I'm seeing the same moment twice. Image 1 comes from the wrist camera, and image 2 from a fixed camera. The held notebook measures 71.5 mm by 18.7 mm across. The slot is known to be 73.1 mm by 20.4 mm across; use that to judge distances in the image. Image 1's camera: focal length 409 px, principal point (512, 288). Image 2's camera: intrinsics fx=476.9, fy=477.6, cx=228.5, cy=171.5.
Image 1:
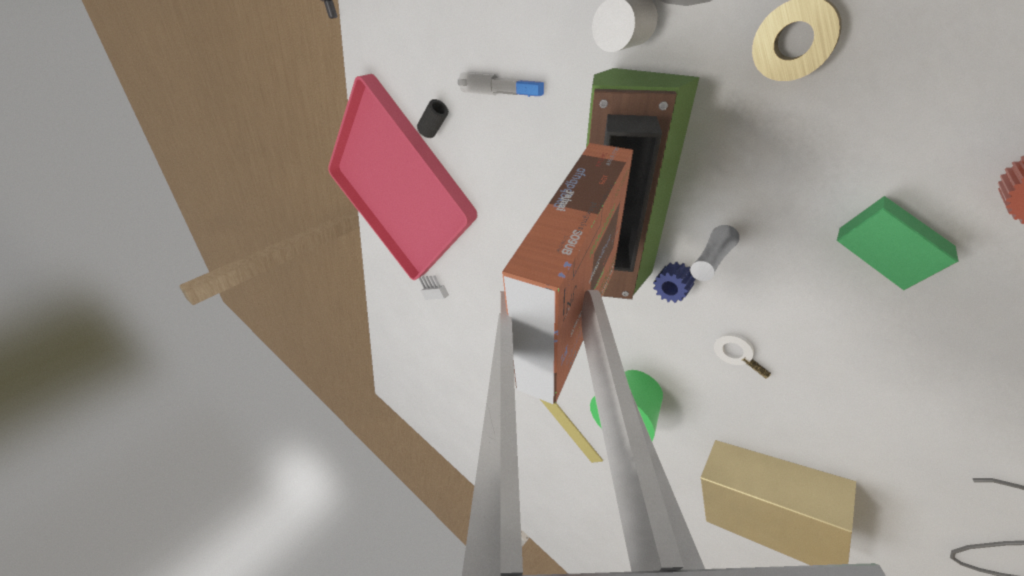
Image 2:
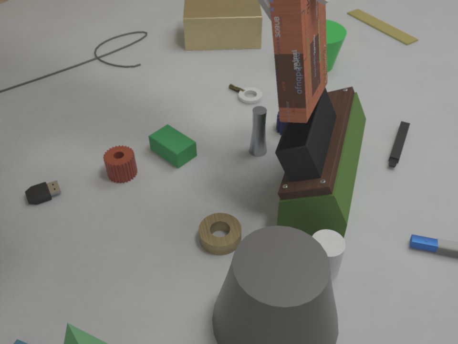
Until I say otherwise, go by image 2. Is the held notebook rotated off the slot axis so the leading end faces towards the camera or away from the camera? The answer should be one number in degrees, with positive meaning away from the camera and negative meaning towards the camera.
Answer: -4
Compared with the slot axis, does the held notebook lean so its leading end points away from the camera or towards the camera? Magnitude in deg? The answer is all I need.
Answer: 4 deg towards
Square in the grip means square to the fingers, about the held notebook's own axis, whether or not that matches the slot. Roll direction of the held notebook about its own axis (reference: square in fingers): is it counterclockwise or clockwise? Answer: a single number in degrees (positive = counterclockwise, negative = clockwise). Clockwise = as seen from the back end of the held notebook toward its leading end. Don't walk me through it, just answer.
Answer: +6
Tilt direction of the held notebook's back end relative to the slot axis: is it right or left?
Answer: right
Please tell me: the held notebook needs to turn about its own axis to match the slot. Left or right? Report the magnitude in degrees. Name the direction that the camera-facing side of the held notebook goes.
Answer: 0 deg
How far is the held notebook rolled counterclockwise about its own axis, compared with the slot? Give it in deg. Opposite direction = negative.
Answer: 0
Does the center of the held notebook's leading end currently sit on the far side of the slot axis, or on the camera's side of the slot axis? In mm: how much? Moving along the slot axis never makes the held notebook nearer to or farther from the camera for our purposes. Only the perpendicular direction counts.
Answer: 7.4 mm to the camera's side
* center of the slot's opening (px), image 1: (621, 208)
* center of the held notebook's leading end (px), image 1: (603, 213)
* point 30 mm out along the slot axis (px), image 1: (623, 237)
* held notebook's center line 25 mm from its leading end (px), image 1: (586, 245)
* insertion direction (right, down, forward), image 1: [0.19, -0.59, 0.78]
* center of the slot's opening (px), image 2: (301, 117)
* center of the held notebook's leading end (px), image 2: (305, 101)
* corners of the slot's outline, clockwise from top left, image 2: (298, 93), (322, 88), (304, 145), (278, 149)
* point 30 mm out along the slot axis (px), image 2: (287, 84)
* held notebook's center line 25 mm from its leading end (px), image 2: (303, 68)
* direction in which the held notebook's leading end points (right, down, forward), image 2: [0.13, 0.85, 0.51]
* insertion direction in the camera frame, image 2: [0.43, 0.74, 0.52]
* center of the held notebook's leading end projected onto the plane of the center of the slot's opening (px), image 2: (312, 117)
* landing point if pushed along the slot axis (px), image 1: (603, 200)
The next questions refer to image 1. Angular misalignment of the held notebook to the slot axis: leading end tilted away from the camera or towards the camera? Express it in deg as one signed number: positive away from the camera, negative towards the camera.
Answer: -8
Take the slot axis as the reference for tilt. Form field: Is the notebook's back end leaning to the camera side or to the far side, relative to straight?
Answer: The back end leans 8° to the far side.
